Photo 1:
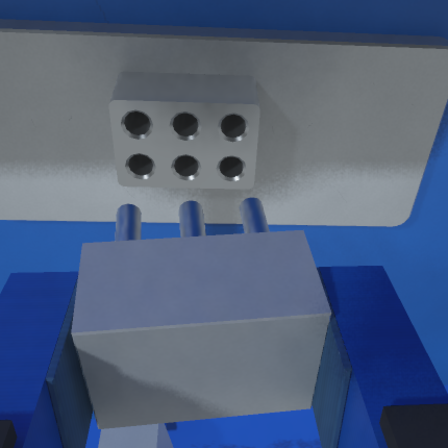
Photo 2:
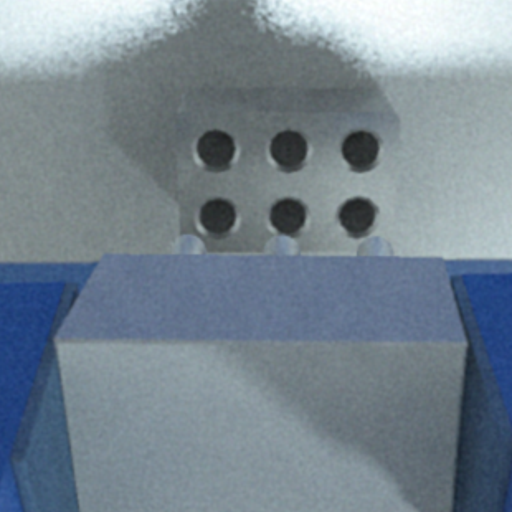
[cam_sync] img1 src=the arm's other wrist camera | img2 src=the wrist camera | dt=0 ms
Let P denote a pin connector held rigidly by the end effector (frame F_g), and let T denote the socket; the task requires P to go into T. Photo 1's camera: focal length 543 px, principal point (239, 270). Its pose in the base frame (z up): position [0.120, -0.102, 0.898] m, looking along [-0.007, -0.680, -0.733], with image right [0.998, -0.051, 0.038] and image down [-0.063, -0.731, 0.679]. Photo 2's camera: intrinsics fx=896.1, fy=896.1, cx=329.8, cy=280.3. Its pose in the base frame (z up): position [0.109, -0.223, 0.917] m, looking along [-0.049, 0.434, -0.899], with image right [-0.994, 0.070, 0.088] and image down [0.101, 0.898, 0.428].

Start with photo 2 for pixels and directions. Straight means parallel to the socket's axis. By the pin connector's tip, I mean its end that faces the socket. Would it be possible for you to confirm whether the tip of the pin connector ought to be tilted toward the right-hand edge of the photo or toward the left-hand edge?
It ought to be tilted toward the left-hand edge.
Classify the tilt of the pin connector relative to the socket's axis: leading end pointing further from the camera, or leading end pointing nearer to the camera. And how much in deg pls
1° further
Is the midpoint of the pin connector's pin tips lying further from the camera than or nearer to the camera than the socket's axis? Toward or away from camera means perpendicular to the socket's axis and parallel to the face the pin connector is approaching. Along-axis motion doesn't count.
Further
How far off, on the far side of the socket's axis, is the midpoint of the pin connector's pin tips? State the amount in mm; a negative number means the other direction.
2
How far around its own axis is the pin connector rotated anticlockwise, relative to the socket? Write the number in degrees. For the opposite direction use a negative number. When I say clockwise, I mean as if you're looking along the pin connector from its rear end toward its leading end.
1
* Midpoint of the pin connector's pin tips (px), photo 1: (191, 233)
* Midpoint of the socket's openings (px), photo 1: (185, 147)
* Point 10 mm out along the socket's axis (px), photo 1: (184, 168)
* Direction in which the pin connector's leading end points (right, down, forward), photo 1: [-0.13, -0.68, 0.72]
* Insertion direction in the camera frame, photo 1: [-0.04, -0.68, 0.73]
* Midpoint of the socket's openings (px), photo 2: (288, 184)
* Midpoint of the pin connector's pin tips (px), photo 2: (282, 294)
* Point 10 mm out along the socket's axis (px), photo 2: (291, 205)
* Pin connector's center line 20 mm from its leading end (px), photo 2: (273, 372)
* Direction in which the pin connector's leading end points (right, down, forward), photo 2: [0.00, -0.42, 0.91]
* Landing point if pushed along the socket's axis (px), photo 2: (273, 195)
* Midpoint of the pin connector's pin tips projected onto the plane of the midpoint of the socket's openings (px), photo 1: (195, 141)
